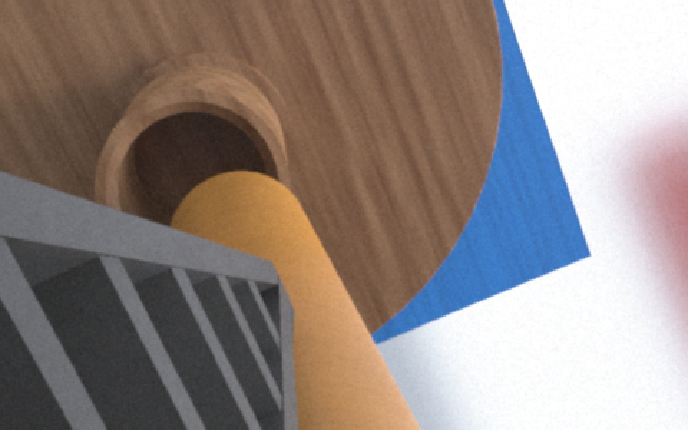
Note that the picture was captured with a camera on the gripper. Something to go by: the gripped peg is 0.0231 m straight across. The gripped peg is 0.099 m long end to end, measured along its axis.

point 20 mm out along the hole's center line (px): (185, 221)

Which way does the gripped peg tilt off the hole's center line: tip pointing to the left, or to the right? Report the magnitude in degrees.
left, 5.5°
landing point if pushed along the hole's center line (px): (237, 234)

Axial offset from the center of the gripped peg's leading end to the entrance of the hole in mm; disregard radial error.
Hard to tell from nearly end-on: about 0 to 12 mm. A side view would settle it.

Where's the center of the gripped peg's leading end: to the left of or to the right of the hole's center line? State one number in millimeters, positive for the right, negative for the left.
8.0

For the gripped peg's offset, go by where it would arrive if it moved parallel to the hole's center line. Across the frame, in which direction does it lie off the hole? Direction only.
right
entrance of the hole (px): (191, 191)

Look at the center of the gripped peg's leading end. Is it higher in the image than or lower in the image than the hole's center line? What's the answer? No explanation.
lower

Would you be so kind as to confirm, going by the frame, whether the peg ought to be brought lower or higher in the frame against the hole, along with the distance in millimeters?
Higher, 7.0 mm
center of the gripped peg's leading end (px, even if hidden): (237, 238)
